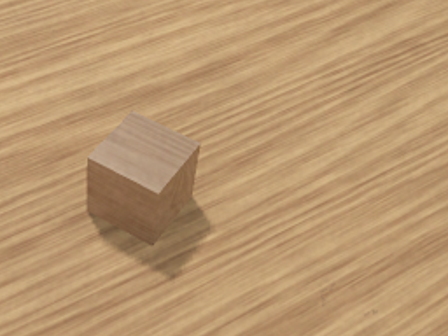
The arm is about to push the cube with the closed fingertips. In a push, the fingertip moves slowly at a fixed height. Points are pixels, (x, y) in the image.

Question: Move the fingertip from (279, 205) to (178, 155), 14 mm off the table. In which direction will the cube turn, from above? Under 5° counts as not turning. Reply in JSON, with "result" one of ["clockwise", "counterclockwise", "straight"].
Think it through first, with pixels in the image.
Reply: In the image, it goes mostly left.
The center of mass is at (142, 177). Projected to the push's height, it's at (143, 168).
The push's line passes above the center of mass.
Pushing left, above the center of mass, turns it counterclockwise.
Answer: {"result": "counterclockwise"}
